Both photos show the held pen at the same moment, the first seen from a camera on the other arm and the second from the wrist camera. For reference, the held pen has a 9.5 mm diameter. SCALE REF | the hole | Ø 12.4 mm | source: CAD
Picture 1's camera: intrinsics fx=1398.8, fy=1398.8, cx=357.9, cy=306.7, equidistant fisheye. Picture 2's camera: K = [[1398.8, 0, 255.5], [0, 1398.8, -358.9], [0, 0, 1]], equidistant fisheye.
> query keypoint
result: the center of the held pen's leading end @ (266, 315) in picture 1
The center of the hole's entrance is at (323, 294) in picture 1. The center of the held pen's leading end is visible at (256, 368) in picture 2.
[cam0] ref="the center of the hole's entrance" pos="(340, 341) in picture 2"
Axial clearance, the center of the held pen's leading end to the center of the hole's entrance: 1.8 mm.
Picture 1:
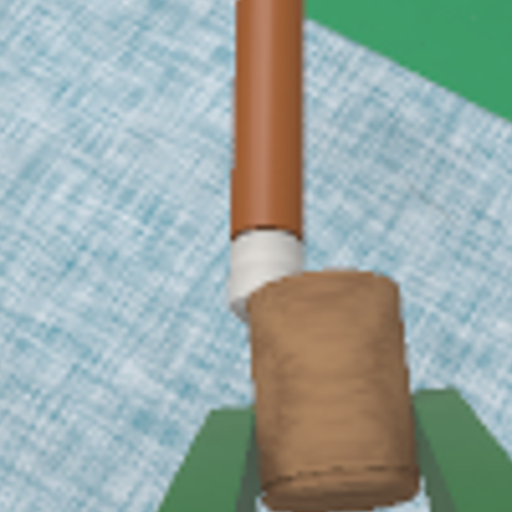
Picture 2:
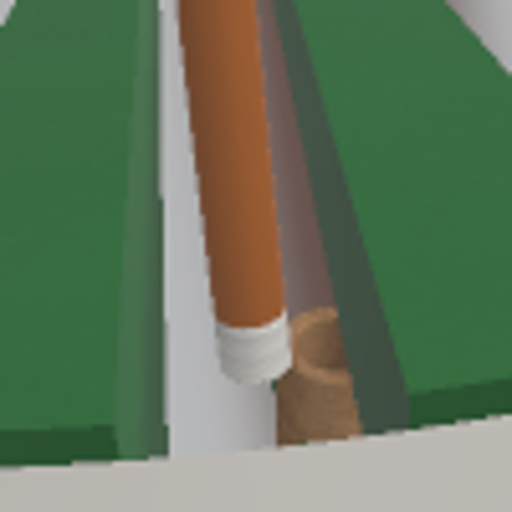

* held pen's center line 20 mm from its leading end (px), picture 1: (268, 172)
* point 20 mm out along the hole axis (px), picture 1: (308, 135)
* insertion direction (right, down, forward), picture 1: [0.09, 0.95, -0.30]
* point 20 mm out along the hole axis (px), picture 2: (345, 227)
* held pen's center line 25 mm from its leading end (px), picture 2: (238, 212)
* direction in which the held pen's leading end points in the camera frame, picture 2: [0.09, 0.99, 0.11]
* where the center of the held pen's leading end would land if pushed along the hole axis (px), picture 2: (256, 378)
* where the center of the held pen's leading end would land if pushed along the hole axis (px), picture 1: (267, 329)
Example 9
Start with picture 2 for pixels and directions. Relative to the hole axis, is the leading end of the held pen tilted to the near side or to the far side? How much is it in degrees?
4° to the near side
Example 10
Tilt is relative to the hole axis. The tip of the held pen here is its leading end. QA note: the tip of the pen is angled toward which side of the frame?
Right
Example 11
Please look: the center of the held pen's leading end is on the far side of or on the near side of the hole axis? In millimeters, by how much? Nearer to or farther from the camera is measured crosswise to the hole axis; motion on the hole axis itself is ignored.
8.5 mm to the near side
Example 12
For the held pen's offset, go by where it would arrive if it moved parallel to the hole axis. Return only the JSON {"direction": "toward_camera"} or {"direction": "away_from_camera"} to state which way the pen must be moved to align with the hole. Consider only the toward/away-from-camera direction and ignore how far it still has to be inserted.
{"direction": "away_from_camera"}
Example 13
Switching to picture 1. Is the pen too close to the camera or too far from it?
Too far
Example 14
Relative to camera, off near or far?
Far
